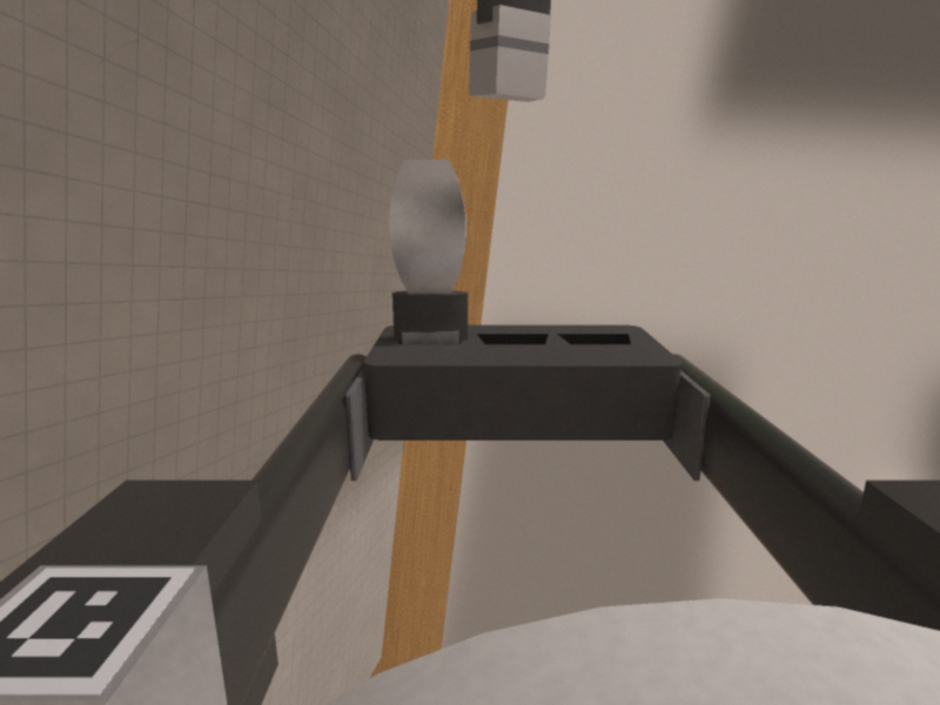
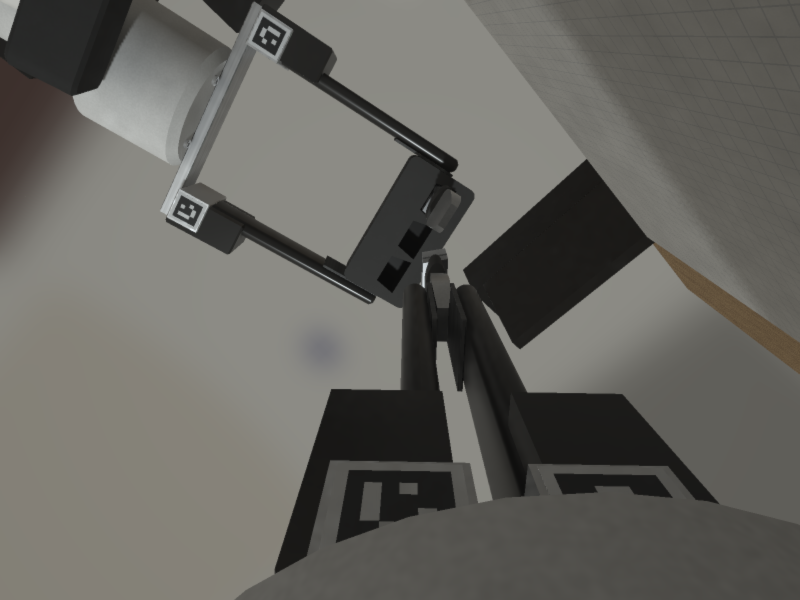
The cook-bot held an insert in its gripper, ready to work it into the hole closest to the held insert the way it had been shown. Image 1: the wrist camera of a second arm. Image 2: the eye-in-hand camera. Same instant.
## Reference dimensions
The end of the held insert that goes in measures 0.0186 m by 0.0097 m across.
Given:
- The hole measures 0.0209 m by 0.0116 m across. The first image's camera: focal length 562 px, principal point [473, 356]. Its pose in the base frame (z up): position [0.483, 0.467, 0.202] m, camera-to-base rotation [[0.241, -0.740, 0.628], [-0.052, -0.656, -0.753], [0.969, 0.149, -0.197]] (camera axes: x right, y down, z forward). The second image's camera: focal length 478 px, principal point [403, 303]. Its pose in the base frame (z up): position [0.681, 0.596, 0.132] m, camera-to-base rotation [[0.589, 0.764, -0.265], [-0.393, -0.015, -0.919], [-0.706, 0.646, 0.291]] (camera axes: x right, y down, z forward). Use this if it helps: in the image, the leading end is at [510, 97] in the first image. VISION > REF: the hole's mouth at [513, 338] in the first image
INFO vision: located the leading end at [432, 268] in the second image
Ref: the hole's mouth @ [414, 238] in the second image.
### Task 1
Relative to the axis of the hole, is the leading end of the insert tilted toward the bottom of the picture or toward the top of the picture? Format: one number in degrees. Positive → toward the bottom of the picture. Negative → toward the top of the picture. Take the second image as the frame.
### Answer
-1
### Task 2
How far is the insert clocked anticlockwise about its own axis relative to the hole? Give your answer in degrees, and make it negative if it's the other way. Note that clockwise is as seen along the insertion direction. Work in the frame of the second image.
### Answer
31
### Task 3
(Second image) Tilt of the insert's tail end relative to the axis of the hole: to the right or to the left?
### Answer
left
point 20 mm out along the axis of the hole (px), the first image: [515, 266]
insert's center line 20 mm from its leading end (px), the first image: [514, 6]
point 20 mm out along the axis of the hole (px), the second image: [416, 246]
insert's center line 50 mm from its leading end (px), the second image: [439, 310]
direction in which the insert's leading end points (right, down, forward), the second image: [0.01, -0.34, 0.94]
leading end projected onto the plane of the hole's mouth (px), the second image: [422, 239]
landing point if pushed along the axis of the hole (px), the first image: [506, 335]
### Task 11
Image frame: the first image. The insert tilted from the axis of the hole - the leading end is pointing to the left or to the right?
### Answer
left
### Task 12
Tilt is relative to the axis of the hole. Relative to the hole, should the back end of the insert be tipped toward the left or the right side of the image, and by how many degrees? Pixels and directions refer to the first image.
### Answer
Toward the left side, 2 degrees
